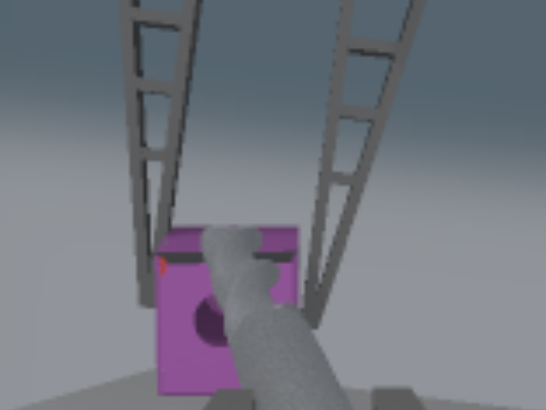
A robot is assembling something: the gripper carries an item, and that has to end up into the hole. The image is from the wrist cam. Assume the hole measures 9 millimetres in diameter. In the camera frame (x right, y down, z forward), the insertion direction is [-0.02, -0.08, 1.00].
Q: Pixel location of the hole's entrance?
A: (221, 320)
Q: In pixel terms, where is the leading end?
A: (230, 240)
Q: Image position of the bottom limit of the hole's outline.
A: (221, 347)
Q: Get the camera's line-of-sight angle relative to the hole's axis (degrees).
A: 12
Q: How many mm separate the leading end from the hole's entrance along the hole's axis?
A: Can't tell exactly from nearly end-on: roughly 19 to 44 mm. A side view would help.
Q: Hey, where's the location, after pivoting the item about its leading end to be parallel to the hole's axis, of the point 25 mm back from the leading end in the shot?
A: (219, 272)
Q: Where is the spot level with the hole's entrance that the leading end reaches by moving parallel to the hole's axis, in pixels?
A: (240, 212)
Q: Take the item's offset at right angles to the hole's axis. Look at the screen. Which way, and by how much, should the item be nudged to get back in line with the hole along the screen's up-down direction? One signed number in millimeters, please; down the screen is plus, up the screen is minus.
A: +17.6 mm
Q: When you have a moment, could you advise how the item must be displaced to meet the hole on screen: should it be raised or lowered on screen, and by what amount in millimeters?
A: Lowered, 17.6 mm
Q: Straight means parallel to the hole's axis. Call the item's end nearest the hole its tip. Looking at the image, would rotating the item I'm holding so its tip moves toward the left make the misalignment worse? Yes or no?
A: Yes
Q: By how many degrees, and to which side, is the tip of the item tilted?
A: 8° to the left
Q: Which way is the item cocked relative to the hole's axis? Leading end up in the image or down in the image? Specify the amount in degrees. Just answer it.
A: 3° up
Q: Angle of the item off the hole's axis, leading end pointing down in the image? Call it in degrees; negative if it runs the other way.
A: -3
